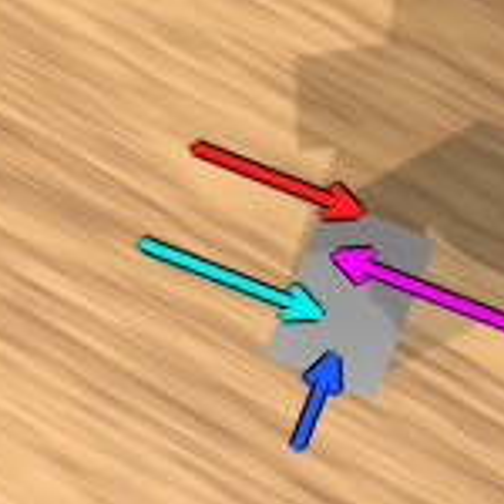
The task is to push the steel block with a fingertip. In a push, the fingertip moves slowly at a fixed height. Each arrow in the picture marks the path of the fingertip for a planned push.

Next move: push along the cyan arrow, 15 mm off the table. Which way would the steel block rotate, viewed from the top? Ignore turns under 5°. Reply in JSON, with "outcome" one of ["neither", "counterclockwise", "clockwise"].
{"outcome": "counterclockwise"}
